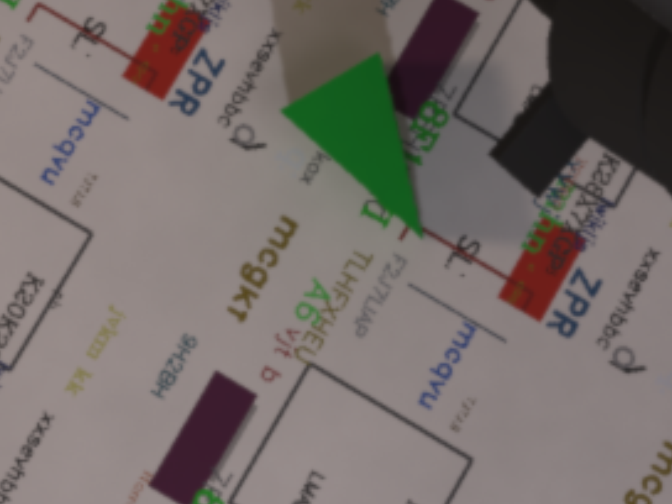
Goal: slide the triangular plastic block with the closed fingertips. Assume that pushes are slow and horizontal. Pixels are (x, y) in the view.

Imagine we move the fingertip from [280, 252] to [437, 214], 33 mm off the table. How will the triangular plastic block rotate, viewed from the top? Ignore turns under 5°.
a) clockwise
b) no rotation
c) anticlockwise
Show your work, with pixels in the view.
In the view, it goes mostly right.
The center of mass is at [363, 136].
The push's line passes below the center of mass.
Pushing right, below the center of mass, turns it counterclockwise.
Answer: c
